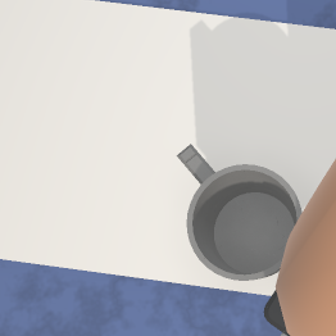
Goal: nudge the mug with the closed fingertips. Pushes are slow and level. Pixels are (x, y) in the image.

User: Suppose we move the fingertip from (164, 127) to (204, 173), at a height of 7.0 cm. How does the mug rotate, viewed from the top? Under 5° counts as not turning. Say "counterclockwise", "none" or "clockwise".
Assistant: none
